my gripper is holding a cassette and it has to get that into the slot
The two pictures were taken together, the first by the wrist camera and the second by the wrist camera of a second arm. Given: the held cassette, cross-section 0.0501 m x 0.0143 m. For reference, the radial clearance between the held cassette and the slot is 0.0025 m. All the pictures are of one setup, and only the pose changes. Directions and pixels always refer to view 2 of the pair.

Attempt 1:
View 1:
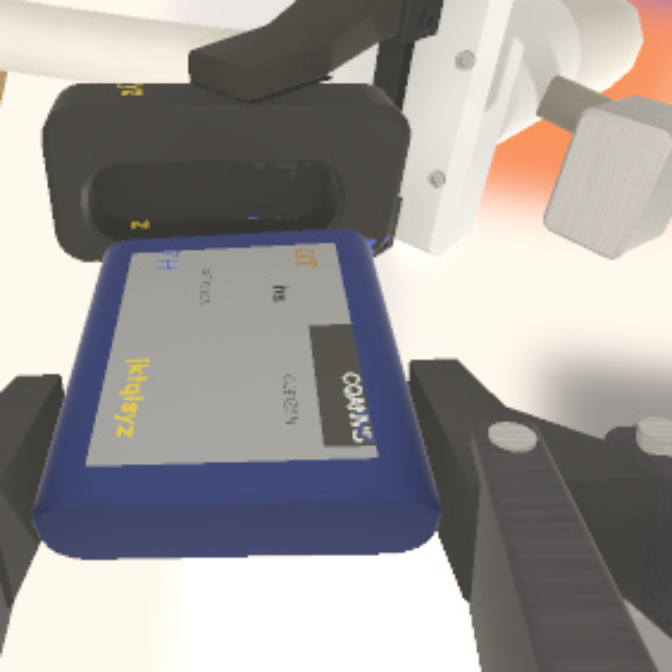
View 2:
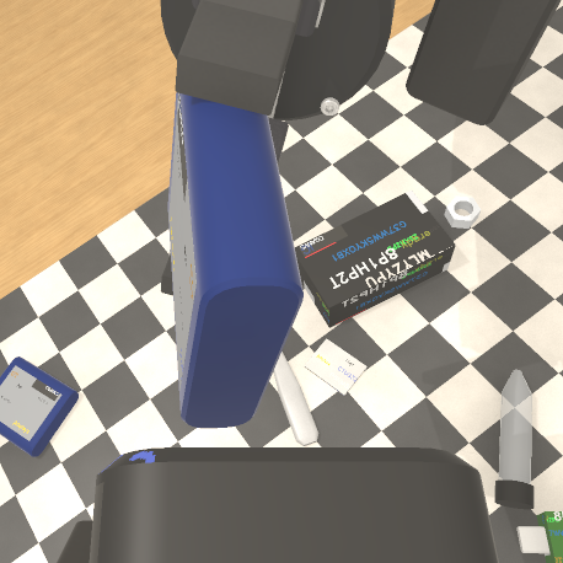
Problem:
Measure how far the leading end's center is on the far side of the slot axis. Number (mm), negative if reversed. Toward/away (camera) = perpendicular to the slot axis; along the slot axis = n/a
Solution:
-2.6
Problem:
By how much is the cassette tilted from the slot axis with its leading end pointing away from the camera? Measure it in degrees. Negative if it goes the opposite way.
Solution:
-4.6
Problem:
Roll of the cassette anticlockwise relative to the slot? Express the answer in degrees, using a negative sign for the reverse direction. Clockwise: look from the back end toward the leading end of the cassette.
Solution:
6.0
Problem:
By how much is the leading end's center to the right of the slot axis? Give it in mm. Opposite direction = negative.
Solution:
0.0
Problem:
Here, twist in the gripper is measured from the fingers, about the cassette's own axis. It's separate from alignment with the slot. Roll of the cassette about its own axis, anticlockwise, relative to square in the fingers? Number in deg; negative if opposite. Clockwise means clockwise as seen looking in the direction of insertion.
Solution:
0.0
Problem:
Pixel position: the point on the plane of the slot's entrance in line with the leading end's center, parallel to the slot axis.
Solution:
(236, 515)
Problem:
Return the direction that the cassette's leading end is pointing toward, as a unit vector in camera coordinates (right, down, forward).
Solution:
[0.08, 0.83, -0.55]

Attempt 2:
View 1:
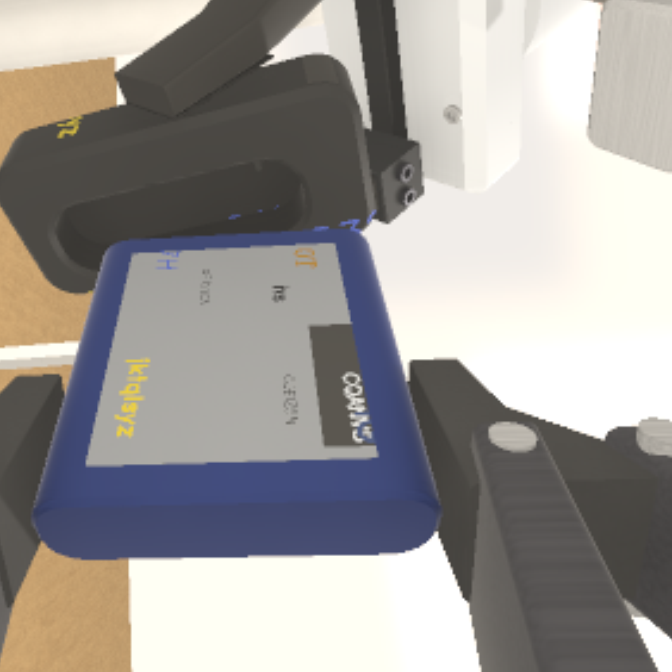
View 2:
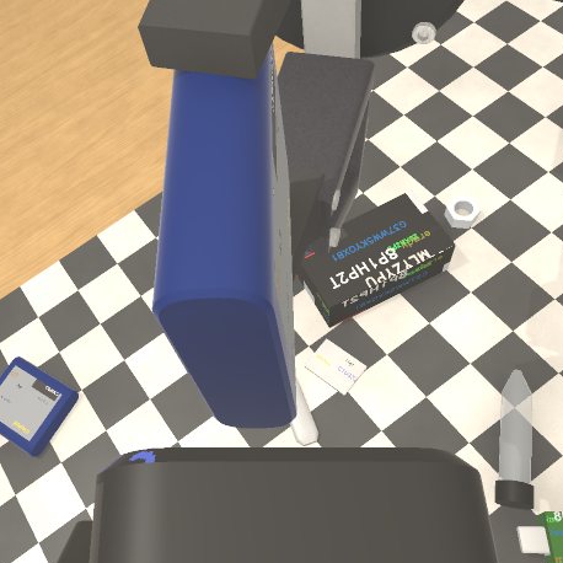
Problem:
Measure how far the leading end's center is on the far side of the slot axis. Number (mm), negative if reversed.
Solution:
-12.8
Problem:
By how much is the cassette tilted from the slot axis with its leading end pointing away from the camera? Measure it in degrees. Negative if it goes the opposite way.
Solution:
-0.1
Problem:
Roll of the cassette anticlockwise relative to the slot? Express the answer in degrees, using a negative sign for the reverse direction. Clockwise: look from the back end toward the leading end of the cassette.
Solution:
-11.2
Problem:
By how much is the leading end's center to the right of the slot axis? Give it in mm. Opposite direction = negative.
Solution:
0.6
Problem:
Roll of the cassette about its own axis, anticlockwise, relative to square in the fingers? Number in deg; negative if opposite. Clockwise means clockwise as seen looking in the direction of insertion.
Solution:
0.0
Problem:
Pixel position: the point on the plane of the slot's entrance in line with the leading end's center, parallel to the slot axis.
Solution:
(240, 502)
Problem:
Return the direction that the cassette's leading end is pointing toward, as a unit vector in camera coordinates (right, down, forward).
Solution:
[-0.04, 0.88, -0.48]

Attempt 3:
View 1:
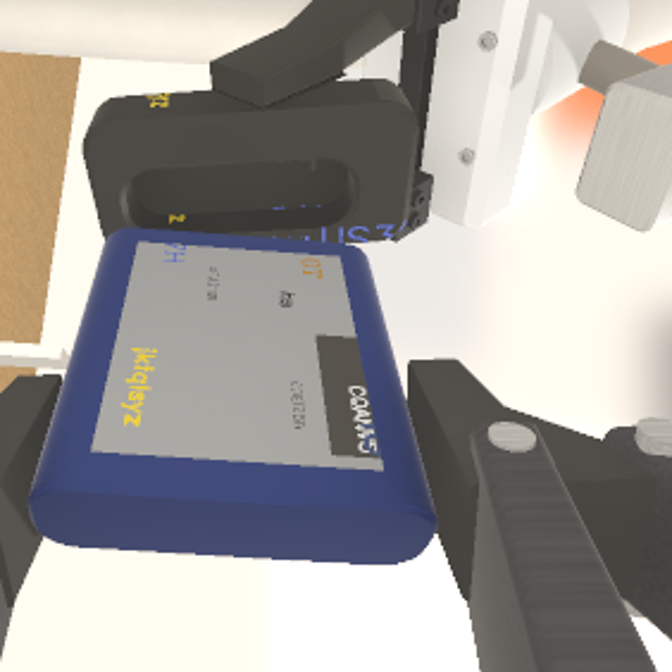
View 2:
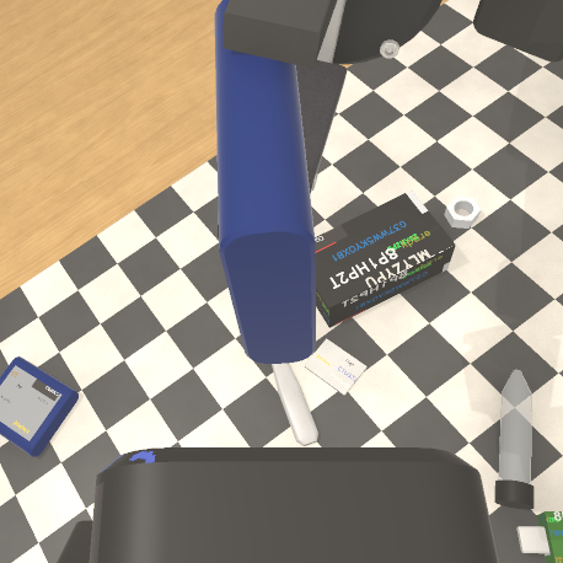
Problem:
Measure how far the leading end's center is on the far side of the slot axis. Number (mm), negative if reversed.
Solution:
0.7
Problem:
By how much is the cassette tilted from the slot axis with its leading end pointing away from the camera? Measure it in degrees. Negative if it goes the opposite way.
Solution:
-0.1
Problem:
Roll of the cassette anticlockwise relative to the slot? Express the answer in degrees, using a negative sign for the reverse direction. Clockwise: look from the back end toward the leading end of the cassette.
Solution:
-8.9
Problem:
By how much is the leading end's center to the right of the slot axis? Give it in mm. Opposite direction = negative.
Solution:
7.5
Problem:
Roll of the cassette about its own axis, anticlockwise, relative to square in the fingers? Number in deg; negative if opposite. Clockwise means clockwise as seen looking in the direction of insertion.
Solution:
-8.9
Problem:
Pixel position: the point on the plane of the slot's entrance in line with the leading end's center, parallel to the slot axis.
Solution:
(287, 518)
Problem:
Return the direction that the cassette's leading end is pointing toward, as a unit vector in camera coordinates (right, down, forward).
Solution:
[0.01, 0.88, -0.48]

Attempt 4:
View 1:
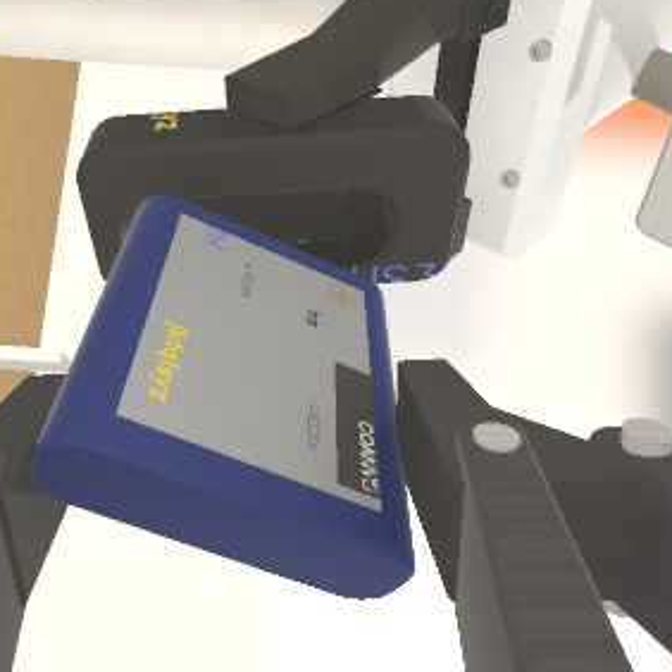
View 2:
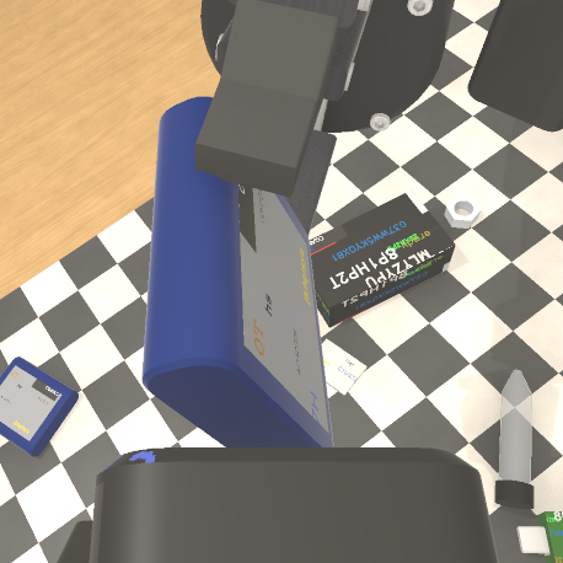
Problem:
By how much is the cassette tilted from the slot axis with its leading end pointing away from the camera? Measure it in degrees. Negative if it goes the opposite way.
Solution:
-5.9
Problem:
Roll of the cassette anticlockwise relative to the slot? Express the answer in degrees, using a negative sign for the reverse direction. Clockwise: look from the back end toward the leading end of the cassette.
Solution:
-28.0
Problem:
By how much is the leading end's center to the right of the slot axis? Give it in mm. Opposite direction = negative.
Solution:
2.8
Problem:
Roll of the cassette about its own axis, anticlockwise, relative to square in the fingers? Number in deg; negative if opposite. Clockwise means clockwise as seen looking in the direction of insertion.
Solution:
-28.0
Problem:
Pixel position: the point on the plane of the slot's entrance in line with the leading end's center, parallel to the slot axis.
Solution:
(255, 518)
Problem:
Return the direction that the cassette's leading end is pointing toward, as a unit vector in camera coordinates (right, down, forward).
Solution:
[0.00, 0.82, -0.57]

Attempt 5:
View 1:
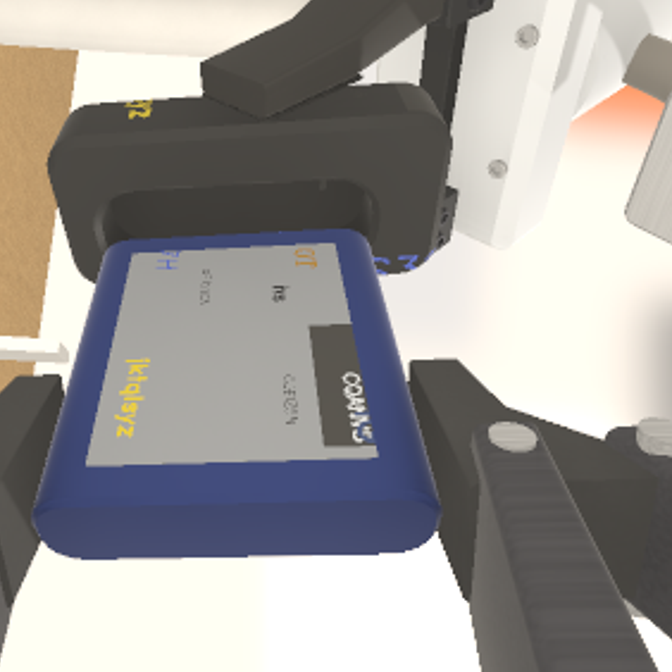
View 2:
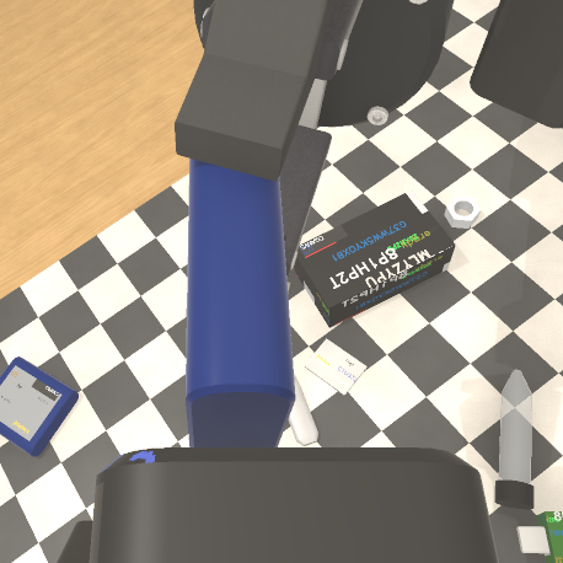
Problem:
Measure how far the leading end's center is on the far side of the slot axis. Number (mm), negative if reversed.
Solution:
0.0
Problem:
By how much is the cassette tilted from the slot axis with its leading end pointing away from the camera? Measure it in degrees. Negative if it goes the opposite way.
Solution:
0.0
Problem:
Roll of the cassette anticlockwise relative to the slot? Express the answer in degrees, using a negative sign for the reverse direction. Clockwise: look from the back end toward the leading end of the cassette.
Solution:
0.0
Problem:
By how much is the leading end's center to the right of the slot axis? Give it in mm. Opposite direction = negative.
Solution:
0.0
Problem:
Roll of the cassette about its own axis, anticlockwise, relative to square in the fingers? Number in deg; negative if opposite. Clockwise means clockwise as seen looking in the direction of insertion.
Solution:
0.0
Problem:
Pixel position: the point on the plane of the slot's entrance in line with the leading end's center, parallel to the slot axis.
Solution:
(236, 518)
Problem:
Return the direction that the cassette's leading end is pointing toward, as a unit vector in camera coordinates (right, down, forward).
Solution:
[0.00, 0.88, -0.48]
